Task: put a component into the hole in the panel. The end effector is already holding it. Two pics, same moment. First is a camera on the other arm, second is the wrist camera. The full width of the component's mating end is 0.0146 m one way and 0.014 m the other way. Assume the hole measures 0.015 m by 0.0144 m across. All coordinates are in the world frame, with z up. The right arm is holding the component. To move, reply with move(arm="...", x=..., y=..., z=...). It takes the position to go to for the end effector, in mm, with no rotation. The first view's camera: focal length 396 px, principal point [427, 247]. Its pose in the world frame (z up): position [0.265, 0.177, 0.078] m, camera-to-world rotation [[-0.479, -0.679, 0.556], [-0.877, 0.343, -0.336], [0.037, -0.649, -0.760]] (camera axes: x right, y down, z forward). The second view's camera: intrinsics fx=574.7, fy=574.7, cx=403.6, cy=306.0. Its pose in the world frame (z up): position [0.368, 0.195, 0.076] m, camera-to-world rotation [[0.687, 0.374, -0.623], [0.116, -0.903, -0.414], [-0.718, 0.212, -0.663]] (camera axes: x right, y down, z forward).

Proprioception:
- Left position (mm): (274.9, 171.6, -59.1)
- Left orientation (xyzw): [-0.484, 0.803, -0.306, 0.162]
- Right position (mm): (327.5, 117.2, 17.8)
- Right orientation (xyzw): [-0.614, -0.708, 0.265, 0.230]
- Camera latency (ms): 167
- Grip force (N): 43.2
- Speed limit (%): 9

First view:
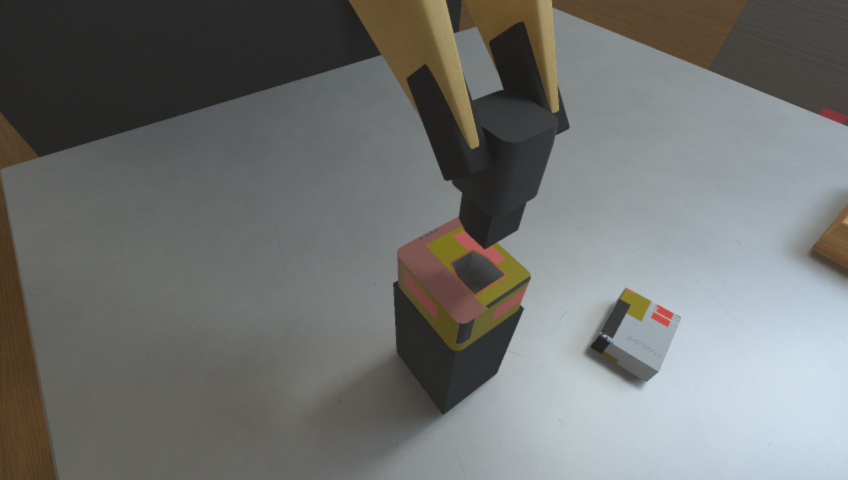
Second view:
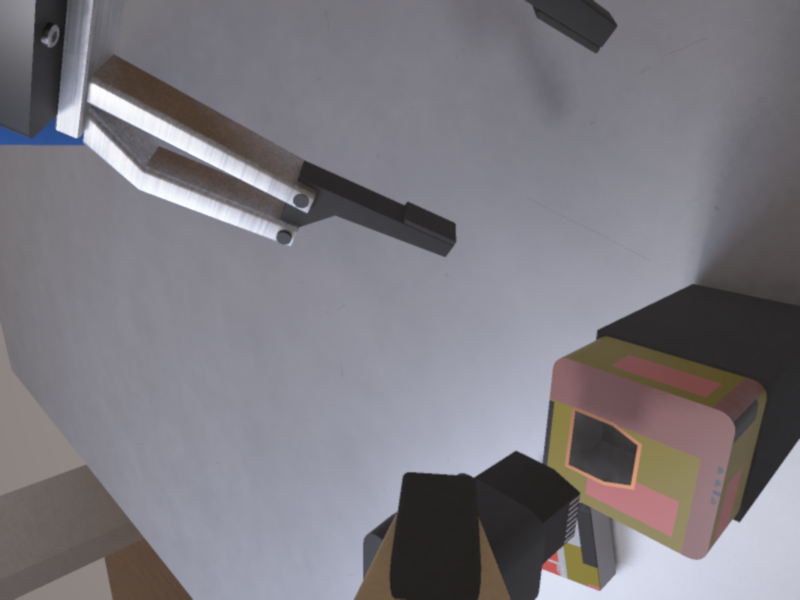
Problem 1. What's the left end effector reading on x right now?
274.9
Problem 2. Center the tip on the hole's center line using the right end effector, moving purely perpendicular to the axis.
move(arm="right", x=327.5, y=117.2, z=17.8)
